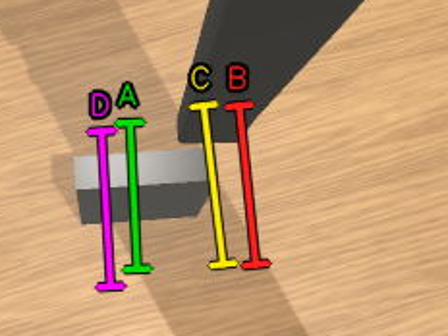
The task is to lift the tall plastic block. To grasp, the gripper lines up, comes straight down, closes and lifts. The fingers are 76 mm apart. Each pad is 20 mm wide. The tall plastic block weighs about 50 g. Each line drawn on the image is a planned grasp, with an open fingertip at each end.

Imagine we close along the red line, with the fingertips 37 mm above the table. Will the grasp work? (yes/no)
no
